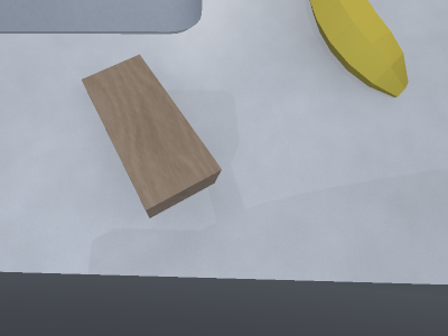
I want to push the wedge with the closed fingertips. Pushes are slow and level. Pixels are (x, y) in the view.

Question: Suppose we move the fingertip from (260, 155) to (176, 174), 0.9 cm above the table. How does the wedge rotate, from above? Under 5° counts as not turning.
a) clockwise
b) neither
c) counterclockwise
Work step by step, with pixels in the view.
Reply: In the view, it goes mostly left.
The center of mass is at (153, 141).
The push's line passes below the center of mass.
Pushing left, below the center of mass, turns it clockwise.
Answer: a
